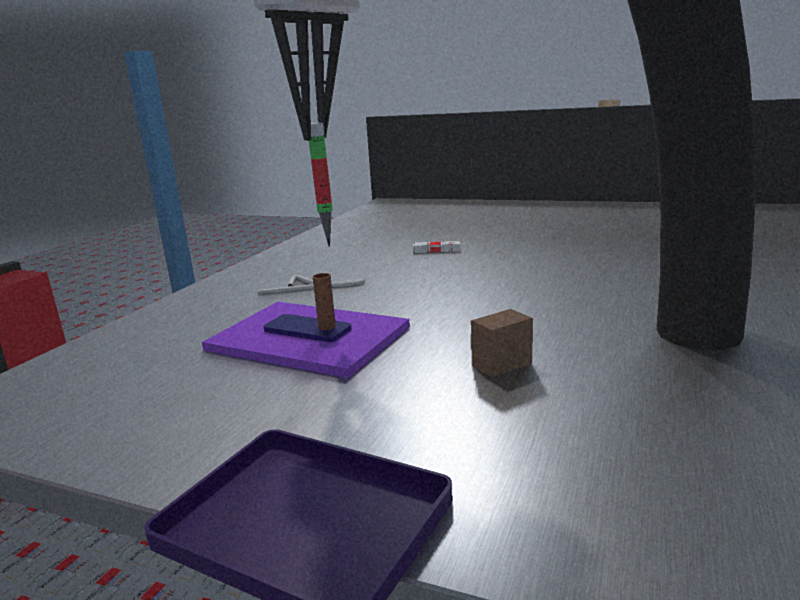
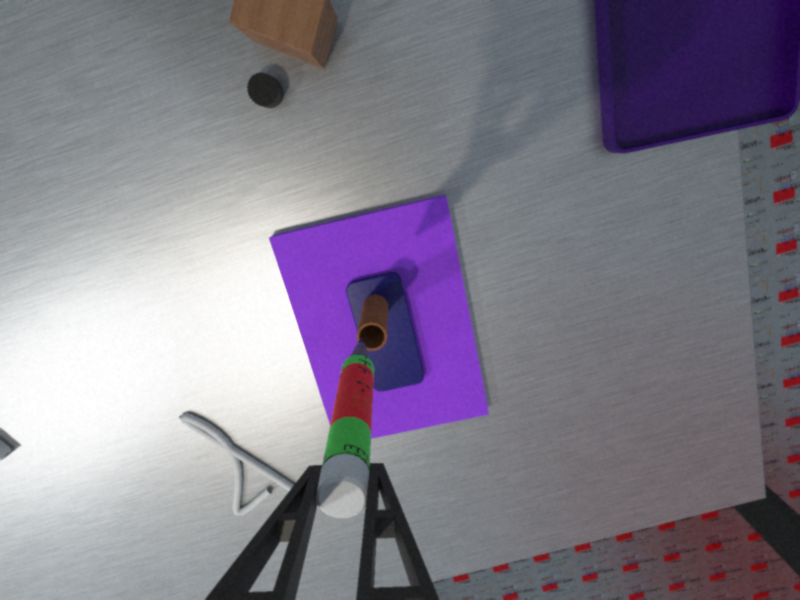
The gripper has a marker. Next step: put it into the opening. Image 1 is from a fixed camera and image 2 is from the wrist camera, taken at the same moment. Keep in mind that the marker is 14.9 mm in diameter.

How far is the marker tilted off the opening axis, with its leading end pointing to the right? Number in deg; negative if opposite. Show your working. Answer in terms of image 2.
Leading end at (361, 338)
50 mm back along its center line: (356, 385)
If it were straight, that would be at (353, 385)
The difference has a component of 2.5 px to the right
At about 2.36 px/mm, that's 2.5 / 2.36 = 1.1 mm
Its rear end leans asin(1.1 / 50) = 1° that way, so its leading end points to the left
Final answer: -1
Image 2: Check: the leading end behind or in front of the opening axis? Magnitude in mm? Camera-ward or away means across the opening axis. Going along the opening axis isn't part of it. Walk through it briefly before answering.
Image 2: leading end at (361, 338), opening at (371, 336)
Image 1: leading end at (329, 246), opening at (321, 275)
Let g be the gap along the axis, d the offset away from image 2's camera, and s the offset to the right in image 2
s ≈ -5.5 mm
In image 2 it looks 1.7 mm out along the axis: 0.39 g + 0.92 d + 0.02 s = 1.7
In image 1 it looks 27.5 mm out along the axis: 0.96 g + 0.25 d - 0.15 s = 27.5
Solving: g = 30.7 mm, d = -11.0 mm
Final answer: 11.0 mm in front
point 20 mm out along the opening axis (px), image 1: (319, 256)
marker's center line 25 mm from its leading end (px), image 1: (326, 221)
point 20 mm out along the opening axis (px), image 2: (370, 350)
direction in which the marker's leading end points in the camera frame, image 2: [-0.04, -0.31, 0.95]
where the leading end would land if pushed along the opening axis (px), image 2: (365, 318)
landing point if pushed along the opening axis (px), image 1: (332, 276)
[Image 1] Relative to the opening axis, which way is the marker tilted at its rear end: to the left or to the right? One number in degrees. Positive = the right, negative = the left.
-1
